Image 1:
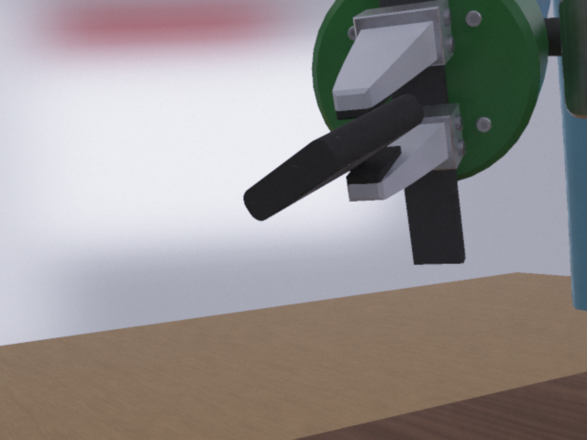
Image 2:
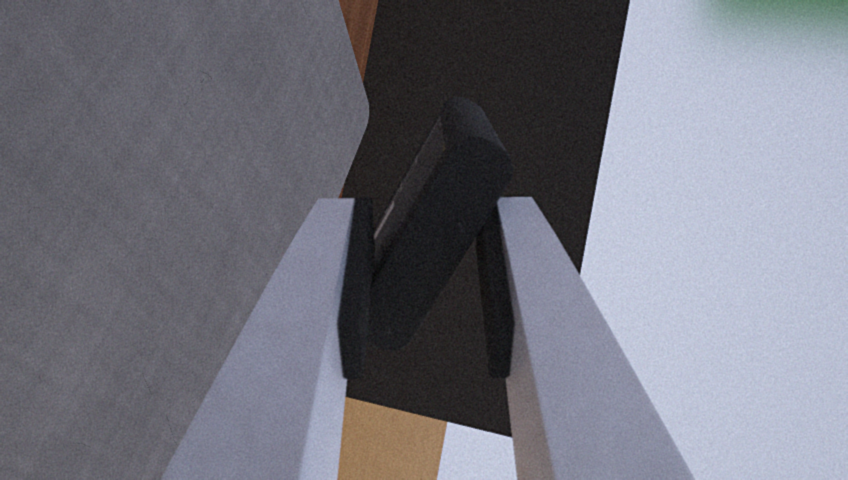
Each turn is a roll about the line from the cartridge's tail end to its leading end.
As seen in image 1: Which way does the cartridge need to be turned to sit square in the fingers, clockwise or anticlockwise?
Clockwise
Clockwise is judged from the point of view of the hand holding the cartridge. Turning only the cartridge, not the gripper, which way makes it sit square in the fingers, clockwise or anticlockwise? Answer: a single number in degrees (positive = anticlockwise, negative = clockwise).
30
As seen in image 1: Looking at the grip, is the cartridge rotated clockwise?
No
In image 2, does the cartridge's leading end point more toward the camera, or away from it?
Away
